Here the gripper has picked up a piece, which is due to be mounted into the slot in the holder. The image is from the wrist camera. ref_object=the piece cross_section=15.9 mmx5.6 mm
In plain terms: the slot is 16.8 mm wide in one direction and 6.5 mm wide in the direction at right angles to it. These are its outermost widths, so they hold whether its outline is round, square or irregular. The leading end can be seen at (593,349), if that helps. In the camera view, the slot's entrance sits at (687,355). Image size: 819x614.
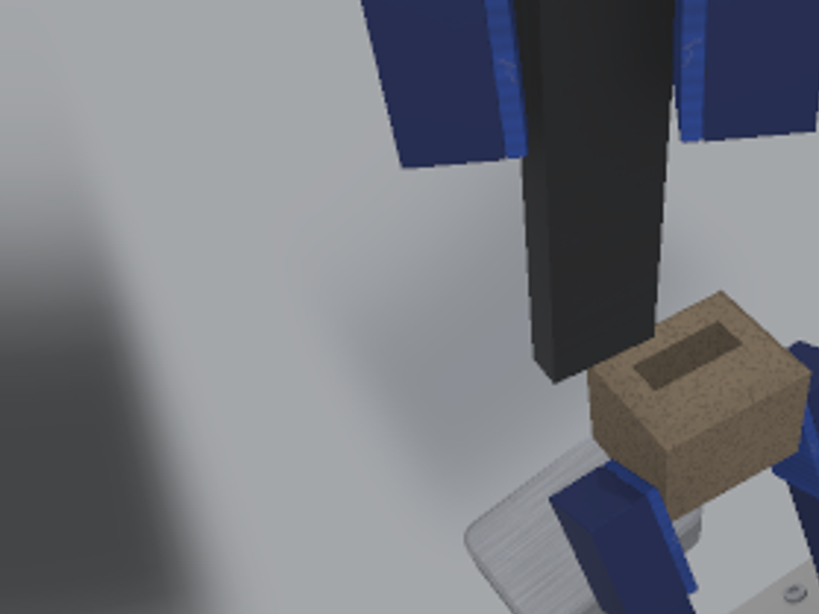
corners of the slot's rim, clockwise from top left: (631,366), (718,320), (743,344), (654,391)
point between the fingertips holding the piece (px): (601,107)
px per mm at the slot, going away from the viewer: 4.7
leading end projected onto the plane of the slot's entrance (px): (600,438)
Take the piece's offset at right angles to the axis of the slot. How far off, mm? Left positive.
13.5 mm
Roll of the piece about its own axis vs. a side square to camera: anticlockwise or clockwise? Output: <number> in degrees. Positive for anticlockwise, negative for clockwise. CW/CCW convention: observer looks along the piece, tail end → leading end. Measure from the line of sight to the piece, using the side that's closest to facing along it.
33
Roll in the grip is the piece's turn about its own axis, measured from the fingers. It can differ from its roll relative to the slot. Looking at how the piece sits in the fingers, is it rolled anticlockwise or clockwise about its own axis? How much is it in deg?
31 degrees anticlockwise
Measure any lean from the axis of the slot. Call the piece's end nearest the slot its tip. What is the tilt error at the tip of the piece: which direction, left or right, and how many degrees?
Left, 3°
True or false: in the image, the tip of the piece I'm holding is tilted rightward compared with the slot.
False
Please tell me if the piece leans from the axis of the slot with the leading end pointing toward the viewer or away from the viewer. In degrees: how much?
1 degree toward
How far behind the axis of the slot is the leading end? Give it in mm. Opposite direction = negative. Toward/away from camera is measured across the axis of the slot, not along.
-16.2
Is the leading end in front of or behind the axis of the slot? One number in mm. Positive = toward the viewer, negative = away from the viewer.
16.2
